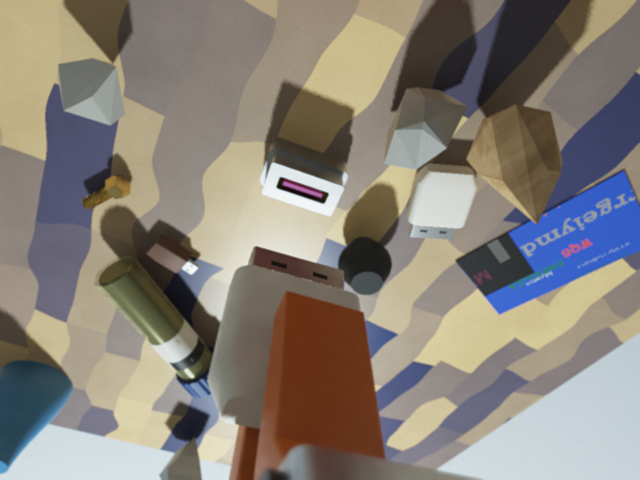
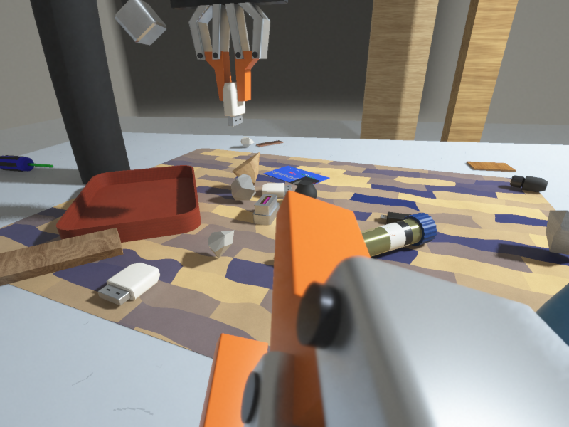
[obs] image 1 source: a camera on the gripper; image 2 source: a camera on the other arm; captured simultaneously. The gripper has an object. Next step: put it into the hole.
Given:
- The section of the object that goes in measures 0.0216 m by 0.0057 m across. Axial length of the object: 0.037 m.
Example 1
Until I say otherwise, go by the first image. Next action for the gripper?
Move the object 26.2 mm further from the camera. Then slide it straight in.

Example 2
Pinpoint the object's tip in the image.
(296,266)

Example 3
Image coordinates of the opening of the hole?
(302,190)

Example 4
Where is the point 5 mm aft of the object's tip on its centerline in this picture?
(295,281)

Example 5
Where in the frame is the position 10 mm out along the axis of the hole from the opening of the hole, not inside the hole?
(301,203)

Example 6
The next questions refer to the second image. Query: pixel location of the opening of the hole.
(266,199)

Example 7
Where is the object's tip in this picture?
(235,124)

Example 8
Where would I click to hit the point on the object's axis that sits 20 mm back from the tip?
(234,102)

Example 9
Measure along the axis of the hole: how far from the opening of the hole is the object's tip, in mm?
78.7 mm

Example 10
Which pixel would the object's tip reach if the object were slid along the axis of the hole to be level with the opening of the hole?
(241,199)

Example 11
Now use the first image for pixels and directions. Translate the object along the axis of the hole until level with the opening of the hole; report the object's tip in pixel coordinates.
(307,131)
